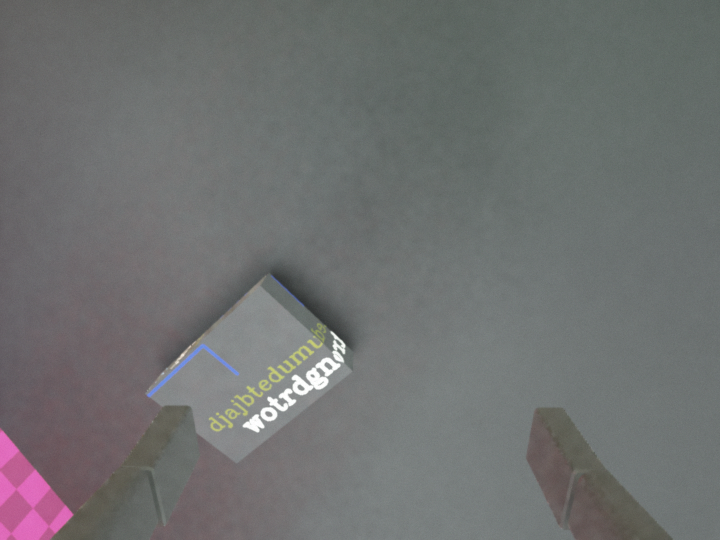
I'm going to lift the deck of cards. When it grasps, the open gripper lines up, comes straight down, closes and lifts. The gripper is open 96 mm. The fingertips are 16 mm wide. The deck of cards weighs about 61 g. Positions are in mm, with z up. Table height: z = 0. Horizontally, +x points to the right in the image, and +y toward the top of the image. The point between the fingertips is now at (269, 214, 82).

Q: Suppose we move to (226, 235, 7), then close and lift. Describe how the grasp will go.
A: It slips out as the fingers close.

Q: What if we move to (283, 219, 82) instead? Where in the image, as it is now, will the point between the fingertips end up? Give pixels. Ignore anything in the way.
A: (413, 419)

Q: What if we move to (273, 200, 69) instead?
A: (373, 438)
